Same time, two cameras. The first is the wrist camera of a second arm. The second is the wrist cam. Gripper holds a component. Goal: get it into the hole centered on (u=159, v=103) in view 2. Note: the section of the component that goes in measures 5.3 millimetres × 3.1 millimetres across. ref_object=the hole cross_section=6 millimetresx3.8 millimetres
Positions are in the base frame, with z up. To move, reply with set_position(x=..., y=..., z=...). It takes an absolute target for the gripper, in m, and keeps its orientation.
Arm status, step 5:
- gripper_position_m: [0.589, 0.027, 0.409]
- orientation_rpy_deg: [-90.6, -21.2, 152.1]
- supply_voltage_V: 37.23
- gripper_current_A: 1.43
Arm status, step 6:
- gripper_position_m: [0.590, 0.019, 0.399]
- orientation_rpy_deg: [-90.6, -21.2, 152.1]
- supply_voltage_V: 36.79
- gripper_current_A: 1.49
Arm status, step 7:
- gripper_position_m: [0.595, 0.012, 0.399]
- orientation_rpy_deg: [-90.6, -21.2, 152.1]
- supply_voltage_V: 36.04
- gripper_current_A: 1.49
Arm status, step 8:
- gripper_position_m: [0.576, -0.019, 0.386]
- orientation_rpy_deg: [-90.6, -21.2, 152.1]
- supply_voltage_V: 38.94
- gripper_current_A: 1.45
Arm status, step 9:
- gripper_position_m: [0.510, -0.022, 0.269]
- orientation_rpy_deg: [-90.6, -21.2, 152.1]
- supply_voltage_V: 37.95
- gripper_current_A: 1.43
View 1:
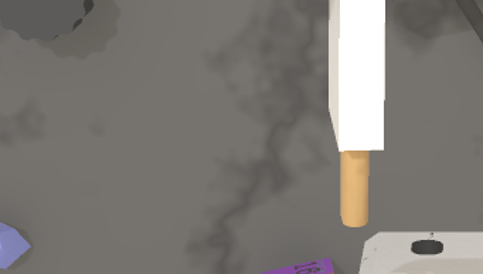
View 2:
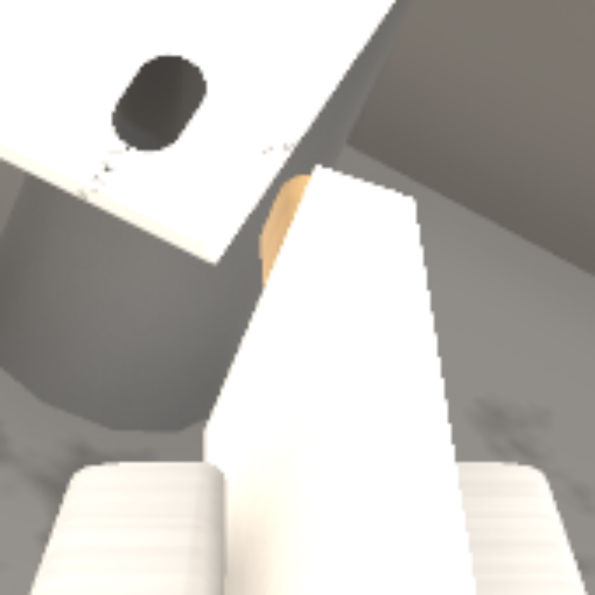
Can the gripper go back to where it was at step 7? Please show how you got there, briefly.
Now at [0.510, -0.022, 0.269]
Move by [0.085, 0.034, 0.130]
x: 0.510 + 0.085 = 0.595
y: -0.022 + 0.034 = 0.012
z: 0.269 + 0.130 = 0.399
Answer: set_position(x=0.595, y=0.012, z=0.399)
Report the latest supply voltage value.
37.95 V
